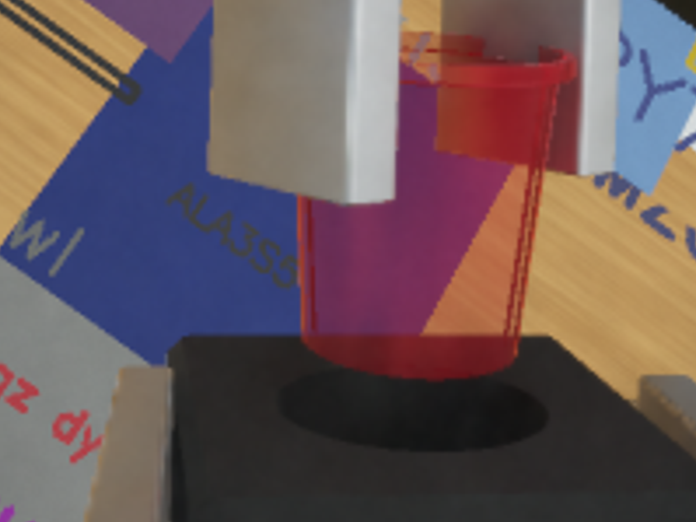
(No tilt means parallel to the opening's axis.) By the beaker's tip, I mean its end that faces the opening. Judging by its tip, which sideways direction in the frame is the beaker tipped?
Left
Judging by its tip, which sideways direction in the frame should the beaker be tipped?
Right
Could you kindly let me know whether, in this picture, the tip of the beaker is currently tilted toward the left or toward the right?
The tip is tilted toward the left.
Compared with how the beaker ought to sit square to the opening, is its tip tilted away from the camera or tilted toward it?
Away from the camera
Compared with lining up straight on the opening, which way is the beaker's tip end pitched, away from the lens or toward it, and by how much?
Away from the lens, 3°
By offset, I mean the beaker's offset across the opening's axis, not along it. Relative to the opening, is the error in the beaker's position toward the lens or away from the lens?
Toward the lens
